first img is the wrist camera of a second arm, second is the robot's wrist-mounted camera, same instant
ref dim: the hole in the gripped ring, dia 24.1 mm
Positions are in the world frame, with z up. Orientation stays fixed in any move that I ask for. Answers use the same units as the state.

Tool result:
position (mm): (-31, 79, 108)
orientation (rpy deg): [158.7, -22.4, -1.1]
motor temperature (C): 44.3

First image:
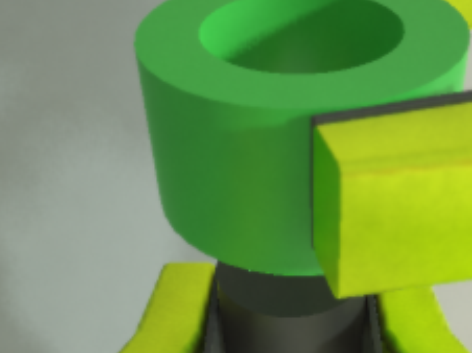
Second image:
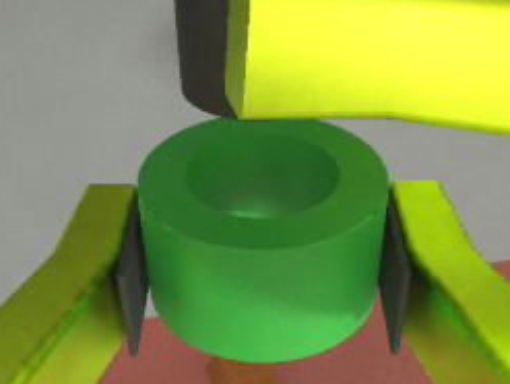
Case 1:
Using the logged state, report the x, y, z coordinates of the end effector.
(-31, 79, 108)
